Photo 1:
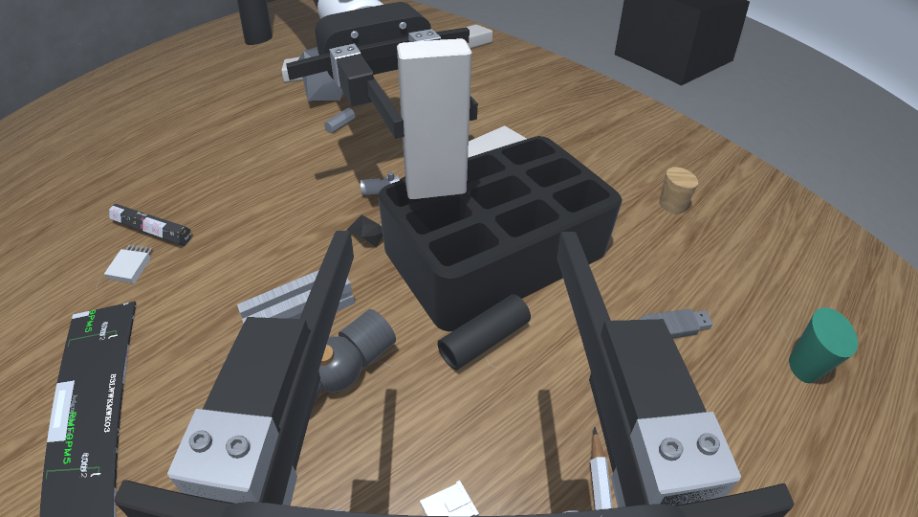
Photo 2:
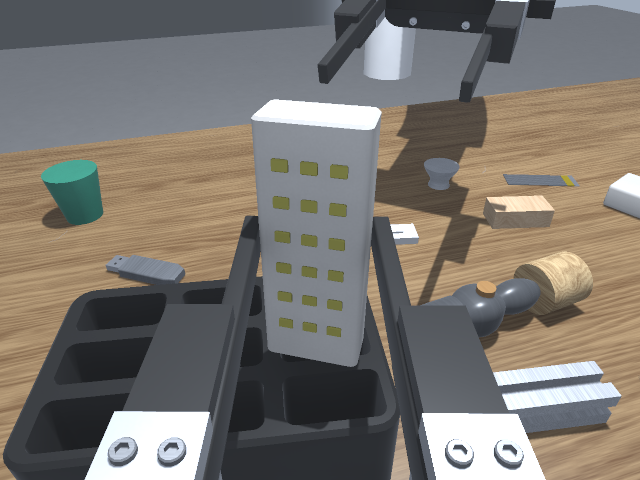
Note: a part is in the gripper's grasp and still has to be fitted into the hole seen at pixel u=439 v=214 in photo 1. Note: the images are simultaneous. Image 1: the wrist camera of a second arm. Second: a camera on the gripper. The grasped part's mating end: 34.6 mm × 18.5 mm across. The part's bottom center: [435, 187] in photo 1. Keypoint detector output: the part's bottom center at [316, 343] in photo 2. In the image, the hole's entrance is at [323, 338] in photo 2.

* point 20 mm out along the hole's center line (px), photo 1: [438, 187]
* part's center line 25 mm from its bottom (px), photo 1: [435, 153]
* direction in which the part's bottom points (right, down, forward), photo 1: [-0.01, 0.66, 0.75]
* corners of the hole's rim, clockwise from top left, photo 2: [278, 324], [362, 317], [372, 354], [280, 363]
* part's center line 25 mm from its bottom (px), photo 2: [316, 292]
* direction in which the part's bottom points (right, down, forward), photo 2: [0.00, 0.84, 0.54]
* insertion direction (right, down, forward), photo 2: [0.02, 0.82, 0.58]
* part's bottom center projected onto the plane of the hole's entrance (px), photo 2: [316, 361]
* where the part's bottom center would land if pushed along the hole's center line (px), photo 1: [435, 201]
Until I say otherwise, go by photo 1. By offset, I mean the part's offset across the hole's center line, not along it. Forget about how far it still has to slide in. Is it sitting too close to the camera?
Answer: No
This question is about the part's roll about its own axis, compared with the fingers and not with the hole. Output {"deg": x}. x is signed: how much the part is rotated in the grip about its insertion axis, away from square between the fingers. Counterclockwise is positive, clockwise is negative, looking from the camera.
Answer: {"deg": -14}
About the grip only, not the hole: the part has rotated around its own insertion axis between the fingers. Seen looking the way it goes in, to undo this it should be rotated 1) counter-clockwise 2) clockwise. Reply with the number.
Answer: 1
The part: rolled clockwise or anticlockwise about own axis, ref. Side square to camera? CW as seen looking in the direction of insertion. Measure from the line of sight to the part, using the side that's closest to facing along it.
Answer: anticlockwise
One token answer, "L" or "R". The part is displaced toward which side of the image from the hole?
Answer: L
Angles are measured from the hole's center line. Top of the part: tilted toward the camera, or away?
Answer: Toward
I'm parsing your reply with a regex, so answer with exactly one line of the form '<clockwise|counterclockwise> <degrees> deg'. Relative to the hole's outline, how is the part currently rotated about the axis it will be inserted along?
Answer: clockwise 21 deg
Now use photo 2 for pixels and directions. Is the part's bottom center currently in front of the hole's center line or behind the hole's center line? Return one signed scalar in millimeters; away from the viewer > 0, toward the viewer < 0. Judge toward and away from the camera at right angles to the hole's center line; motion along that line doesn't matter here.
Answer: -12.2
